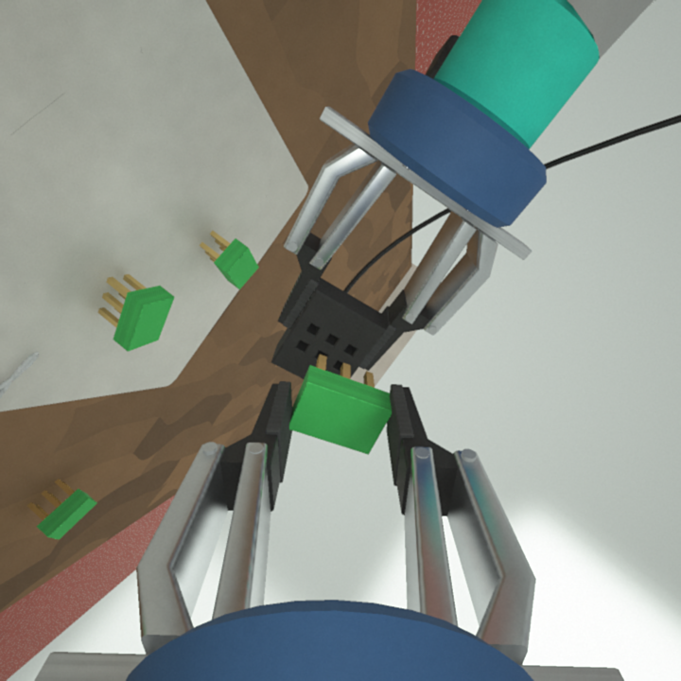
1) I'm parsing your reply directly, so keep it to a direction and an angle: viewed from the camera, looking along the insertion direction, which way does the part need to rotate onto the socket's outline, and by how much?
clockwise 10°

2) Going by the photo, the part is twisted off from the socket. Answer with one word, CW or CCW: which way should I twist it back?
CW

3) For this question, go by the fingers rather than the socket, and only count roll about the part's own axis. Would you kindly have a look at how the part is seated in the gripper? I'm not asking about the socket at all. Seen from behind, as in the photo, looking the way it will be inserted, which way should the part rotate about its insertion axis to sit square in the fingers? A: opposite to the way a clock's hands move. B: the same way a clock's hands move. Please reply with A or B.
A

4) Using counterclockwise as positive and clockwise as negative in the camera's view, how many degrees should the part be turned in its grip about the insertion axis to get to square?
+21°

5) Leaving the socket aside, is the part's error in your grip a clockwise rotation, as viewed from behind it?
Yes

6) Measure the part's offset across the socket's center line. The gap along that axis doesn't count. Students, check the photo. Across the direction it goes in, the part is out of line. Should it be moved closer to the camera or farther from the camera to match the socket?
Farther

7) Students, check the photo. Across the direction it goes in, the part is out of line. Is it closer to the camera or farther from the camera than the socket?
Closer

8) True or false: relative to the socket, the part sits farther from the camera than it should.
False

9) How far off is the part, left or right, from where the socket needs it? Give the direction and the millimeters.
8.3 mm right
